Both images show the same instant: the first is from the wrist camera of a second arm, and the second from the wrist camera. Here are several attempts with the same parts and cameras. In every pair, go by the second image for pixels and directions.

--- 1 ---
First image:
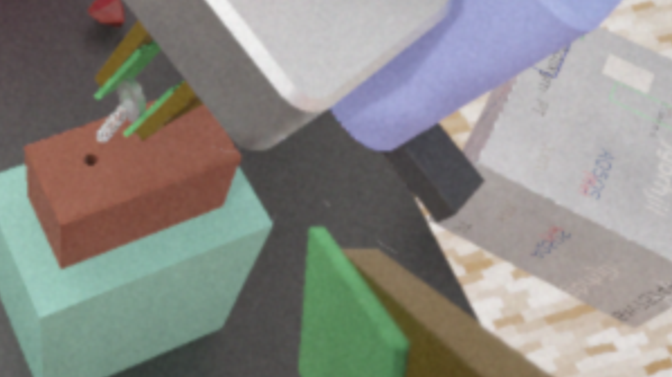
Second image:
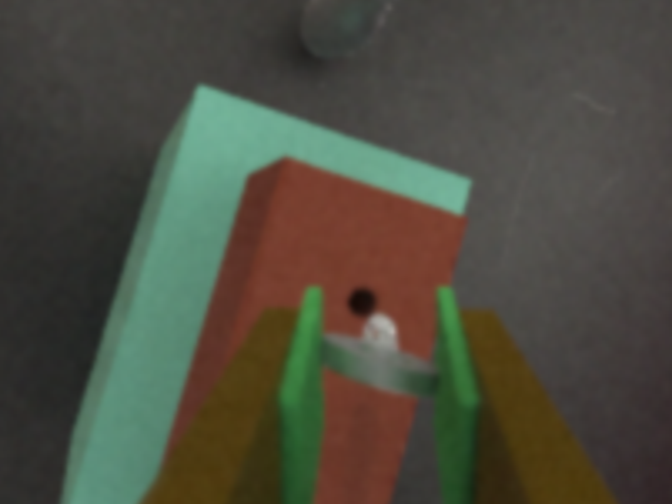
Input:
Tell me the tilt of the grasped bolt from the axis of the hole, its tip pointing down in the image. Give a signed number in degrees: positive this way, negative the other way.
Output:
-5

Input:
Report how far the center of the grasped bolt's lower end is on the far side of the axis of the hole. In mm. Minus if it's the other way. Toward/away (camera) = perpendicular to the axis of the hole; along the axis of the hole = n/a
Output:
-1.0

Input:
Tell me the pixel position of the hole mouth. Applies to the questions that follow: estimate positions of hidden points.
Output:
(363,303)

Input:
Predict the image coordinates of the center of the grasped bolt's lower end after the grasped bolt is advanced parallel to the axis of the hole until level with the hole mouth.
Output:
(351,320)

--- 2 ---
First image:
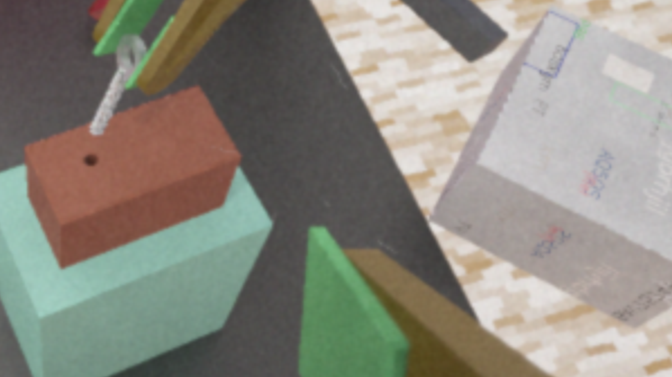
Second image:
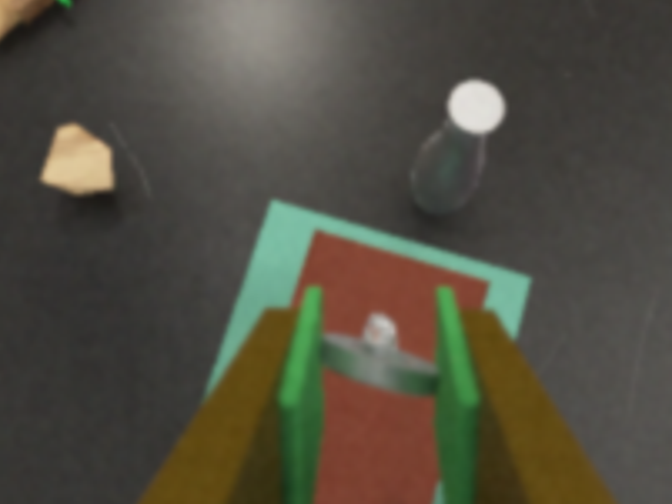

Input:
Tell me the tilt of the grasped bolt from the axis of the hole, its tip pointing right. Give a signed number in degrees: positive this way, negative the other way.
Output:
4

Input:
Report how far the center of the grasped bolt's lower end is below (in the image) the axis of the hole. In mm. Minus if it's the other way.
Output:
-1.2

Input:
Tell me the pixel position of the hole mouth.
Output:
(386,359)

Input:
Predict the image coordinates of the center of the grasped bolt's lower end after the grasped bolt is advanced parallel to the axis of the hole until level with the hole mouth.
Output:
(368,351)

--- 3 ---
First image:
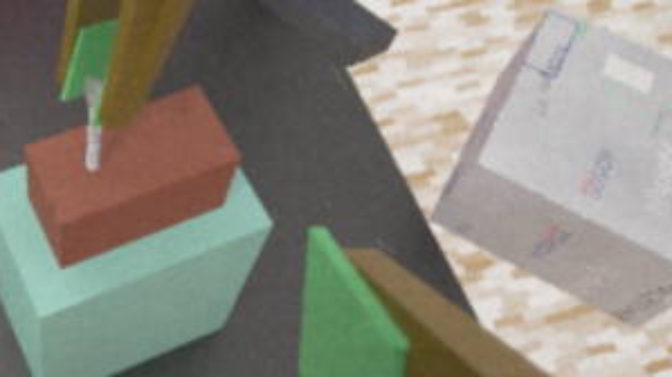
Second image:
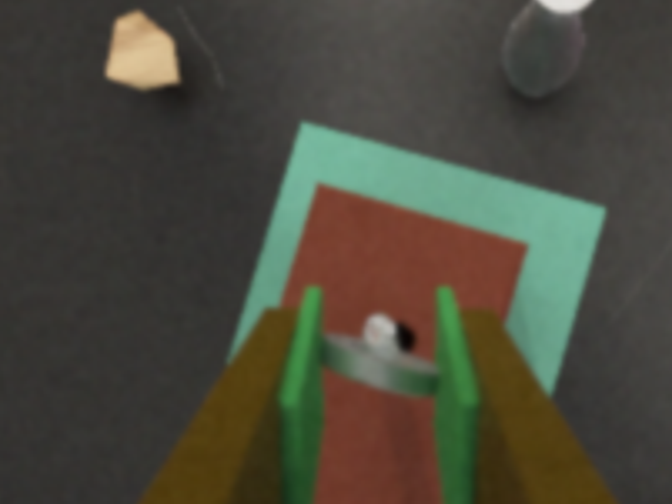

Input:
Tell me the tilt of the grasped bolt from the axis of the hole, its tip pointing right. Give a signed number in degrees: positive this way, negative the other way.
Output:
-5

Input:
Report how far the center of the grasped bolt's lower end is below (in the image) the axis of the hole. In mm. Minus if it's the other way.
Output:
-1.5

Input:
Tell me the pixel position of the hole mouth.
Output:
(398,340)

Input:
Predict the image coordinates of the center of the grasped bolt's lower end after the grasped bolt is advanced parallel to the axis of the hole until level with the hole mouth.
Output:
(380,329)
